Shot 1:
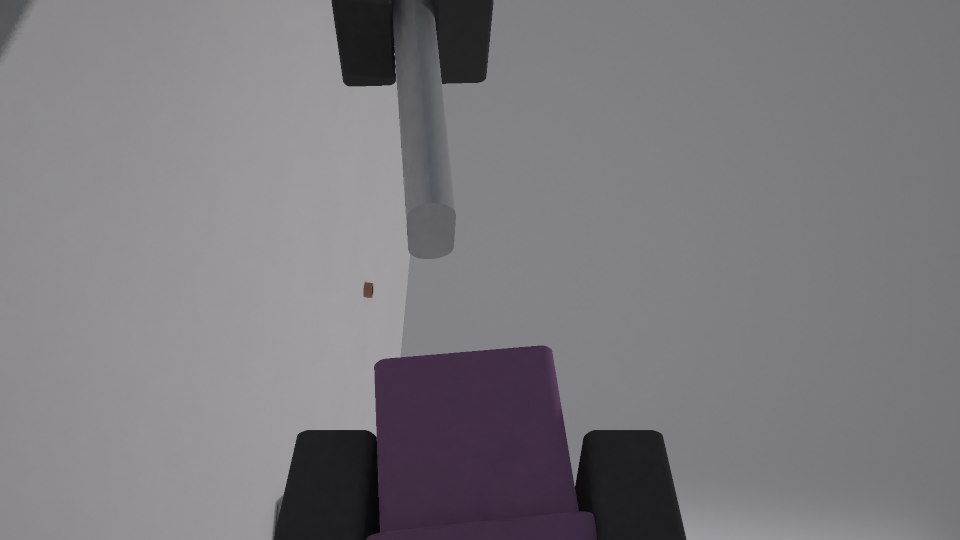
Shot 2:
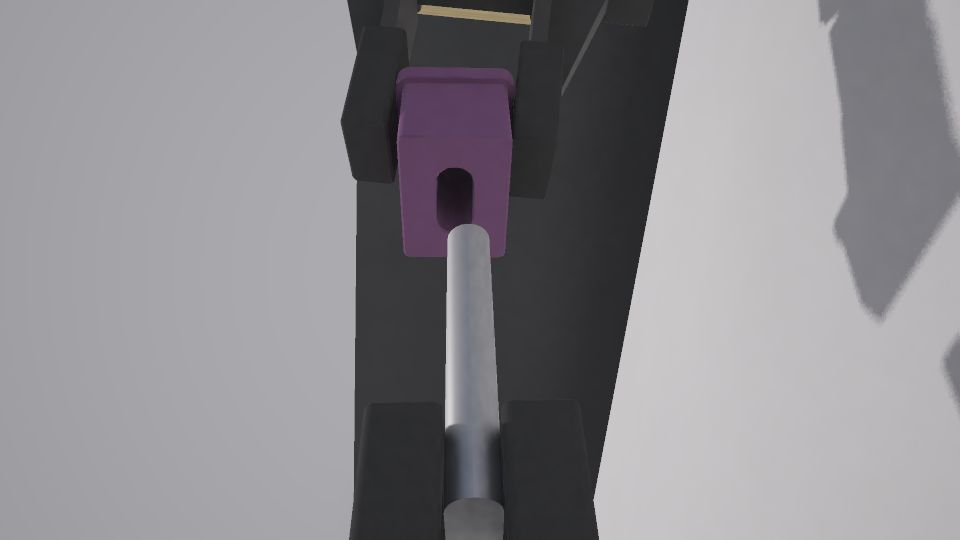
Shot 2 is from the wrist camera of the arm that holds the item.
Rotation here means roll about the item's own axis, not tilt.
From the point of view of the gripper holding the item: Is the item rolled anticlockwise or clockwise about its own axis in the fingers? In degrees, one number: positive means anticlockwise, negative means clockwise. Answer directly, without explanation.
0
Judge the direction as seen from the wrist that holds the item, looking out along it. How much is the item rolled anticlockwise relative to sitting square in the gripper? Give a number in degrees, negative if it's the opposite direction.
0
